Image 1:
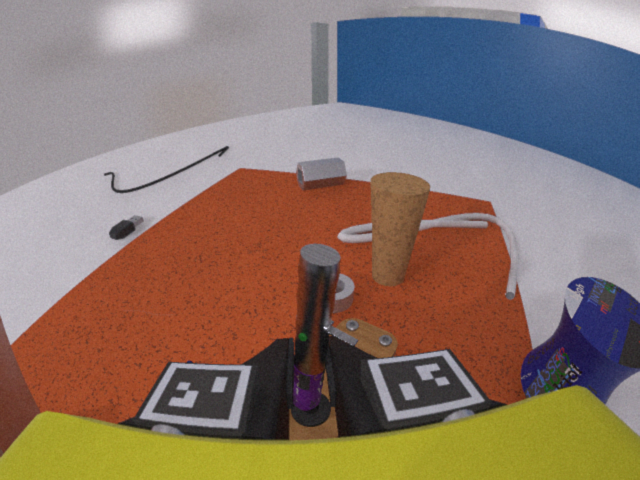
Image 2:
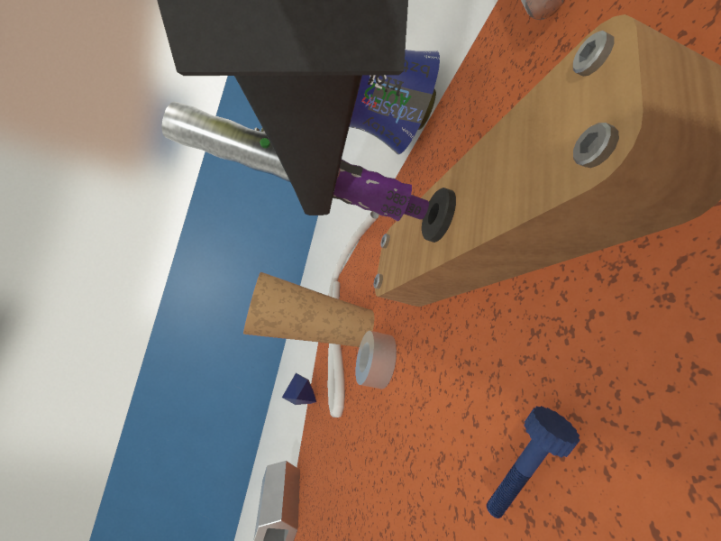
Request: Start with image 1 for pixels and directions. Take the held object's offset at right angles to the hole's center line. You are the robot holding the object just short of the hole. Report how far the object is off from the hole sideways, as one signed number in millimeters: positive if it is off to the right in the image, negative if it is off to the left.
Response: -1.8 mm
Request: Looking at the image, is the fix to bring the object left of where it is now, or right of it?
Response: The fix is to bring it right.
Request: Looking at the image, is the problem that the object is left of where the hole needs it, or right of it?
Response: It's left of it.
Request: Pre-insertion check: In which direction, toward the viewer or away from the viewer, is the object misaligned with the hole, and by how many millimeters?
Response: Toward the viewer, 0.8 mm
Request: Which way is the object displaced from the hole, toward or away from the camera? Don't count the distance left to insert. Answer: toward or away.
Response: toward
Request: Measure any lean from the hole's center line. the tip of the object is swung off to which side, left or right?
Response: left
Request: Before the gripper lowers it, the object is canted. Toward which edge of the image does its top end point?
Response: Right
